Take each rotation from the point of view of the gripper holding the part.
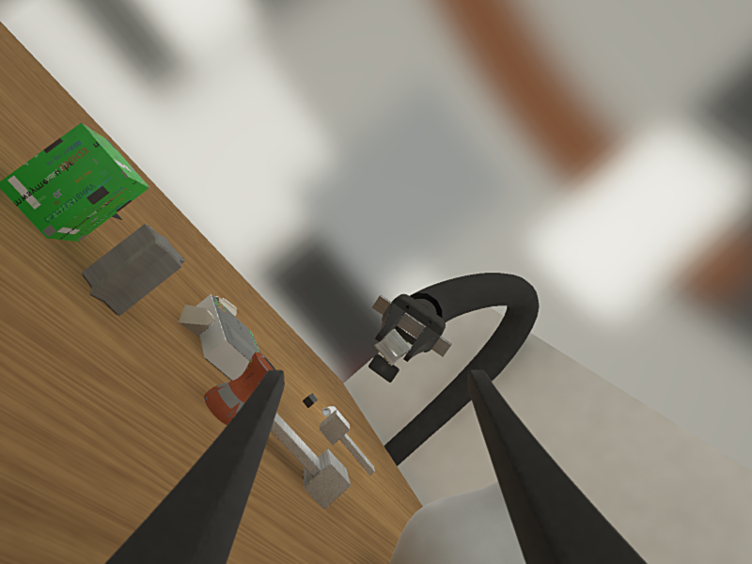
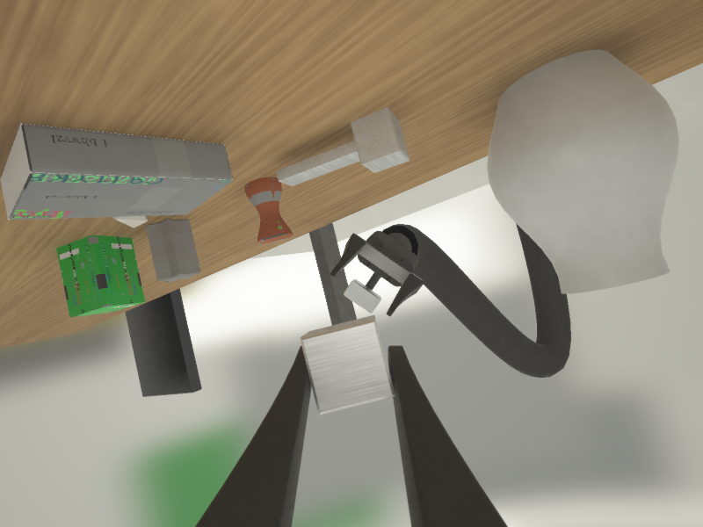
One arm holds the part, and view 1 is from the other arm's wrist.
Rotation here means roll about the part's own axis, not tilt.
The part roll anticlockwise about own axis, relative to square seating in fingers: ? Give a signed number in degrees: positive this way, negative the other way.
+14
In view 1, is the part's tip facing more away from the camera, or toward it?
Toward
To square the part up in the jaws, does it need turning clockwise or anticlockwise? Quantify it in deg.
14 deg clockwise
